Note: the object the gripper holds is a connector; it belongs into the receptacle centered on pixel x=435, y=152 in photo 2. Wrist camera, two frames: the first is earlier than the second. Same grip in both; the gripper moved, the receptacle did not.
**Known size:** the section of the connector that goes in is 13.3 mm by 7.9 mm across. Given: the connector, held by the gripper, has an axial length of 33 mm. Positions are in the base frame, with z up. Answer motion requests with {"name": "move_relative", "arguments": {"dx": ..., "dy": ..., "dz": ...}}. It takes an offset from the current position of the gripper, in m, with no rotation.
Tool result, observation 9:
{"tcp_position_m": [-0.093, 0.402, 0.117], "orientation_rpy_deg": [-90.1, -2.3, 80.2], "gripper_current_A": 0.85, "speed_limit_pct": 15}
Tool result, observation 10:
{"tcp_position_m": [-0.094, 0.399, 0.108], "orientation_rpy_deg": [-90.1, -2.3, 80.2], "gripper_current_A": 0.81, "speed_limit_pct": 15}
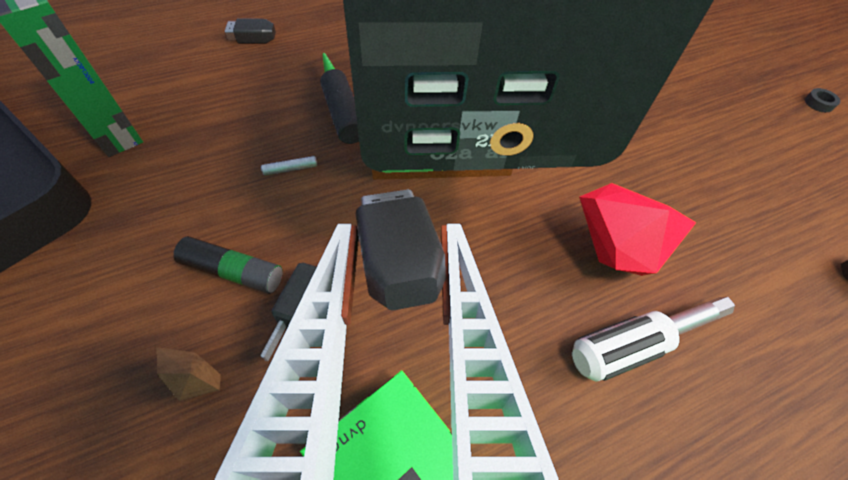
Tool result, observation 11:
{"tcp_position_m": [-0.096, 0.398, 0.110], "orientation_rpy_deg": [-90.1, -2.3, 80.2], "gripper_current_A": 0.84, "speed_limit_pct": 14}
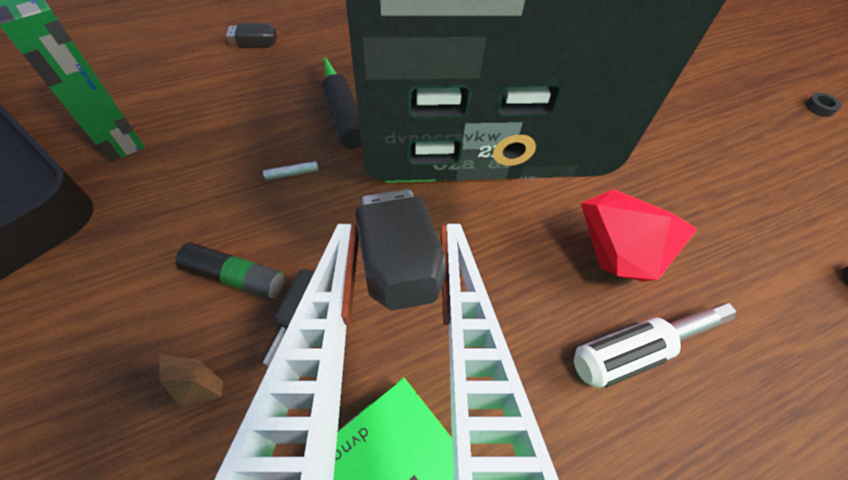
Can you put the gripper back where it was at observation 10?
{"name": "move_relative", "arguments": {"dx": 0.002, "dy": 0.001, "dz": -0.002}}

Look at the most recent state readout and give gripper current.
0.84 A
